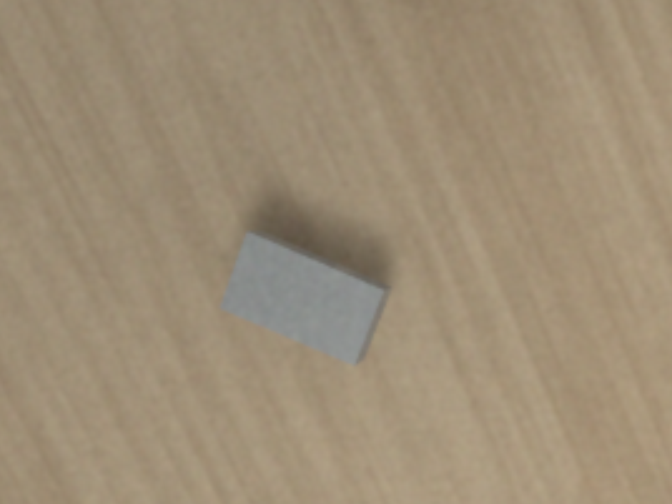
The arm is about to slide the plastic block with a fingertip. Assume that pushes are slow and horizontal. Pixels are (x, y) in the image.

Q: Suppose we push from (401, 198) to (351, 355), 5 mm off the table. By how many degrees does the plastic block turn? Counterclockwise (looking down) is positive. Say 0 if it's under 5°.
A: -62
